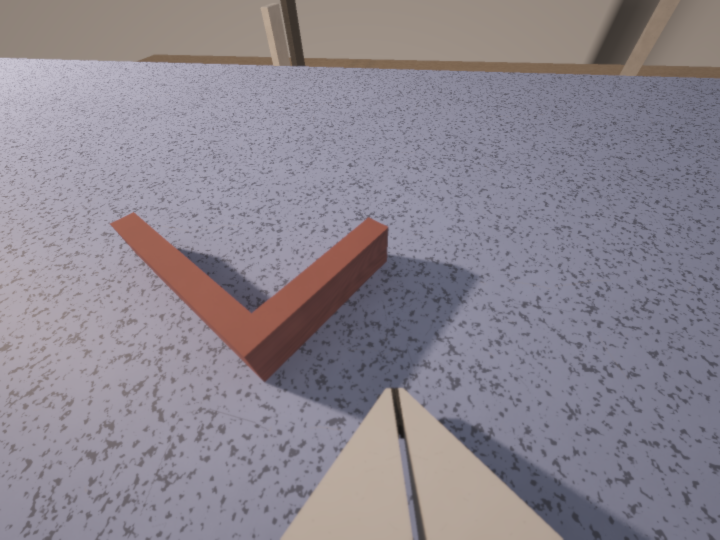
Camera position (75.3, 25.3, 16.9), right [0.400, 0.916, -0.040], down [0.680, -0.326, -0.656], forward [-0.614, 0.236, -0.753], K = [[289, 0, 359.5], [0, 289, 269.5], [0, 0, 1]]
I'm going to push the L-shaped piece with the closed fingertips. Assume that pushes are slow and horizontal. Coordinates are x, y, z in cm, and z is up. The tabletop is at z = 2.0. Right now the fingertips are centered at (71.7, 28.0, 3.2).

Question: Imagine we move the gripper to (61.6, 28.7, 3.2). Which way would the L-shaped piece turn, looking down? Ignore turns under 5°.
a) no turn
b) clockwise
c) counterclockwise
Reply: c
